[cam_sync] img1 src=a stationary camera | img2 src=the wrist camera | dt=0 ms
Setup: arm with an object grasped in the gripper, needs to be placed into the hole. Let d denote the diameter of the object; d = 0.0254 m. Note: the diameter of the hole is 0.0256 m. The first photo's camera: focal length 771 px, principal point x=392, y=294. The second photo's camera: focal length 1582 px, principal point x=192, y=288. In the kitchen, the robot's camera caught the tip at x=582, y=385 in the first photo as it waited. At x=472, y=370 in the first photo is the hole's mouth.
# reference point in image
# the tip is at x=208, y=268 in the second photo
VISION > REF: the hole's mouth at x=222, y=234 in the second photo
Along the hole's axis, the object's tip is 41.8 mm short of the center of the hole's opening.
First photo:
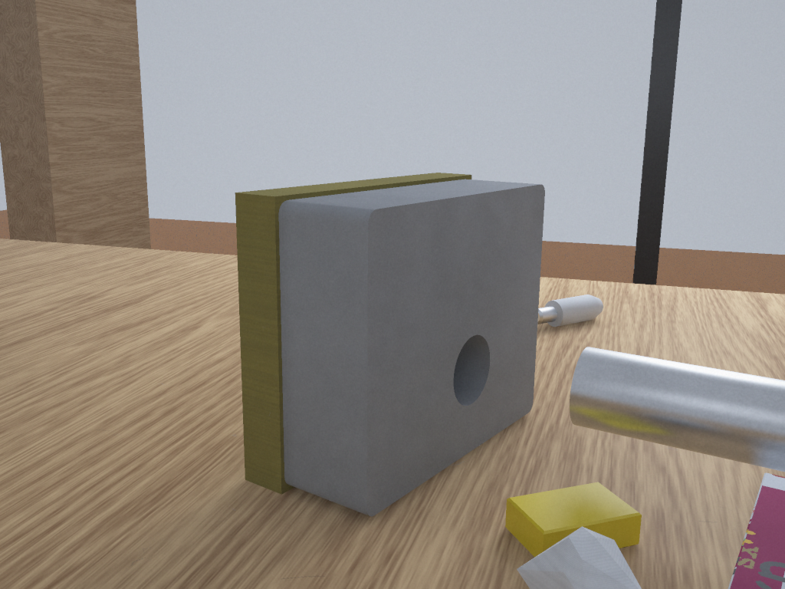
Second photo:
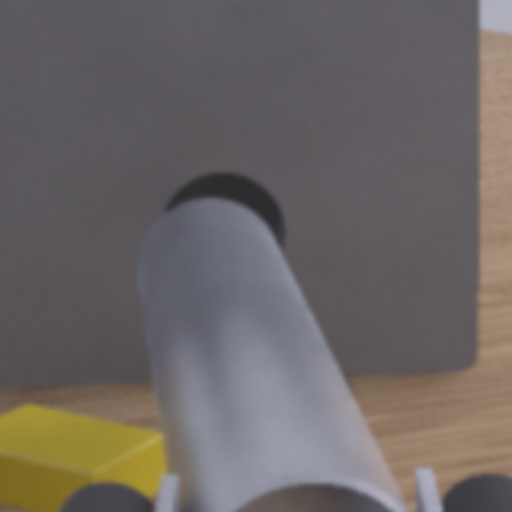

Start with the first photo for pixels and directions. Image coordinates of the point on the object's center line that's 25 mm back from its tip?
x=662, y=401
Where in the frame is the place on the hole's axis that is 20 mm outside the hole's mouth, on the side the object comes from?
x=523, y=382
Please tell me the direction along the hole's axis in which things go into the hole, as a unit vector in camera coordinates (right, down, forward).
[-0.81, -0.14, 0.57]
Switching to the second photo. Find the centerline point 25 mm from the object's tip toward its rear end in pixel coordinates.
x=221, y=309
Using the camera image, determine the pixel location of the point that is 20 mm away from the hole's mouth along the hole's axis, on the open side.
x=222, y=259
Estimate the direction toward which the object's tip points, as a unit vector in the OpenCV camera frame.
[-0.07, -0.28, 0.96]
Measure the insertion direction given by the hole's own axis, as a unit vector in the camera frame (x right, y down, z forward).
[0.02, -0.27, 0.96]
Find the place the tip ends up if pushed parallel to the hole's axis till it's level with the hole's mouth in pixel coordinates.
x=211, y=214
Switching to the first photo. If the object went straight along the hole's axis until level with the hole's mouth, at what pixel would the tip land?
x=469, y=360
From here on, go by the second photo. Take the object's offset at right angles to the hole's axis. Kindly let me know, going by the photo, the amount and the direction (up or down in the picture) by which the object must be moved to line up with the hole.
Down, 4 mm
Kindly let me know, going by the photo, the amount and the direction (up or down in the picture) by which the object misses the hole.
Up, 4 mm
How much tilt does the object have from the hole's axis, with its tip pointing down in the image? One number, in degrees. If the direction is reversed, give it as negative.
-0.3
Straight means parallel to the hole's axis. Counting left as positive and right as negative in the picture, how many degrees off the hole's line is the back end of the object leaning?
-5.5°
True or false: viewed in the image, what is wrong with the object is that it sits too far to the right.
False
